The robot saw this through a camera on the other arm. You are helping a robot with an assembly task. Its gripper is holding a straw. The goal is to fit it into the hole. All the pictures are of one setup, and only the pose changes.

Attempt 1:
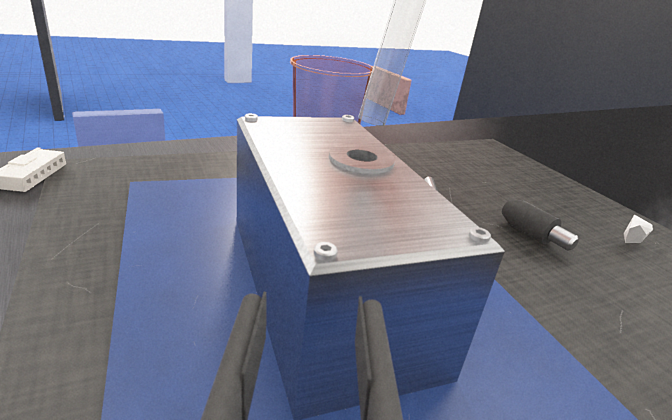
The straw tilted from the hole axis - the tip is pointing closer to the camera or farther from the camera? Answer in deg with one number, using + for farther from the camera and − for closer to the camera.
-3
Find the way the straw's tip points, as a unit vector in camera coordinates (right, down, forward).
[-0.27, 0.86, 0.44]

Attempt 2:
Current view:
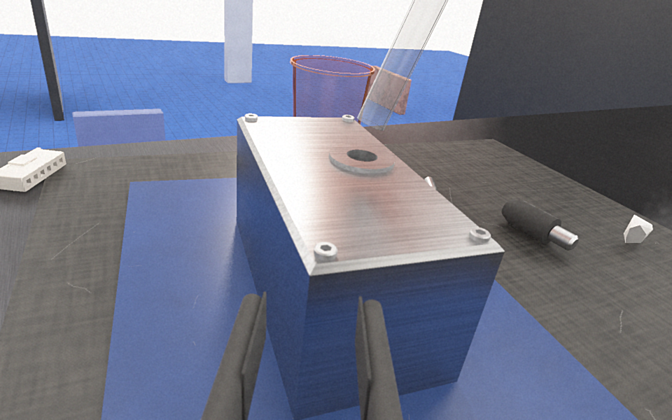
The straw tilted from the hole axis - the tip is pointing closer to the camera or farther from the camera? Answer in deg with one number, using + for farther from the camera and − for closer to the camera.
-6
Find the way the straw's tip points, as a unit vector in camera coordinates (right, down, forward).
[-0.41, 0.83, 0.37]

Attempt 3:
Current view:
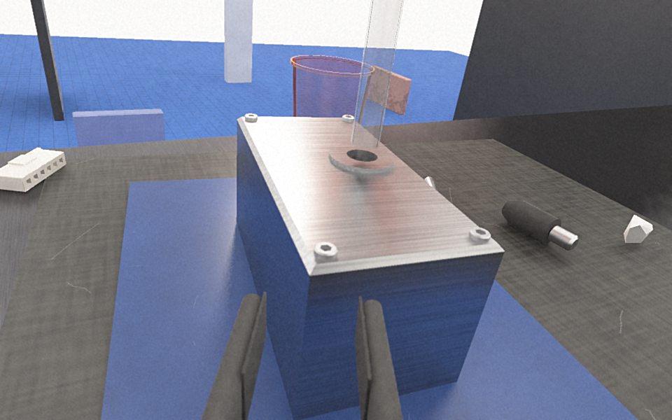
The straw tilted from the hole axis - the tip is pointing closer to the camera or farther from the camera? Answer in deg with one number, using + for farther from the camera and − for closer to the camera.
0
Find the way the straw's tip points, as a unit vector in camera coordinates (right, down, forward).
[-0.12, 0.87, 0.48]

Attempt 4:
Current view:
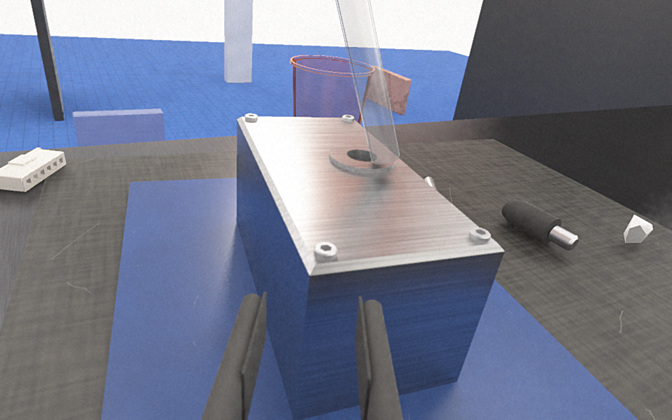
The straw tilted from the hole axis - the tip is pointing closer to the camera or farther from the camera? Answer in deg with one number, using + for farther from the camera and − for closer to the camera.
4
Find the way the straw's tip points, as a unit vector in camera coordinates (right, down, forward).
[0.24, 0.84, 0.48]

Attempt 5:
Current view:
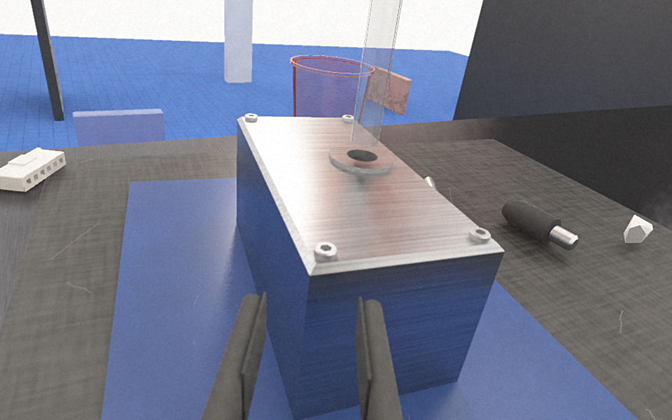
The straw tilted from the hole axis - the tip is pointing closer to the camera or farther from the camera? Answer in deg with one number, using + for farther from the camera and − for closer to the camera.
0
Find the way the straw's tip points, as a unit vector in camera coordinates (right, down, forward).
[-0.12, 0.87, 0.48]
